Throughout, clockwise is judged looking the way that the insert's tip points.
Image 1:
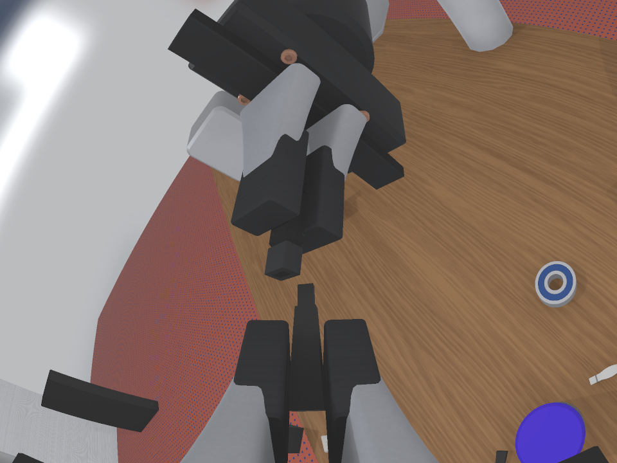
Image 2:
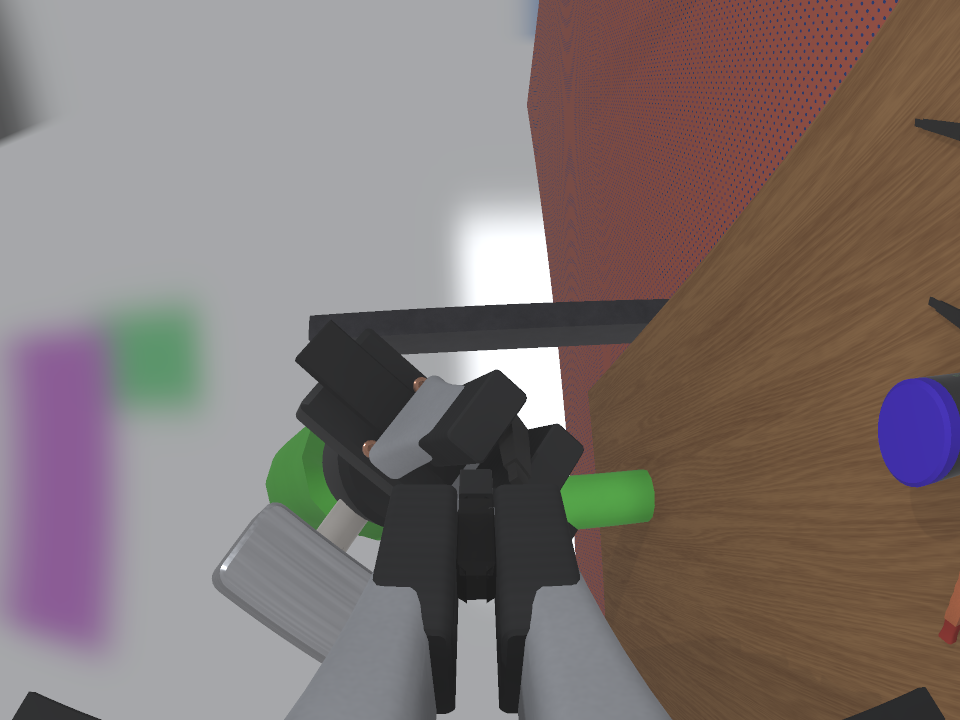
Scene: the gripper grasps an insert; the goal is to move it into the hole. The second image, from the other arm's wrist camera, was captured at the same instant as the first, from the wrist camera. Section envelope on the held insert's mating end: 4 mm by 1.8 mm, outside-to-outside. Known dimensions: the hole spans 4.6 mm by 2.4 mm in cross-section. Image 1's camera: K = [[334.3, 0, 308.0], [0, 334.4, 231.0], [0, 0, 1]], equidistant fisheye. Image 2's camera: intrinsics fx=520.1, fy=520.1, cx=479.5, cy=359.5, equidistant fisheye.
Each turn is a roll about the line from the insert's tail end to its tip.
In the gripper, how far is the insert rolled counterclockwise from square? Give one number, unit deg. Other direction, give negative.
12
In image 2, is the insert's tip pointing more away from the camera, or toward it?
toward
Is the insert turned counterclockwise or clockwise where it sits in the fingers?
counterclockwise
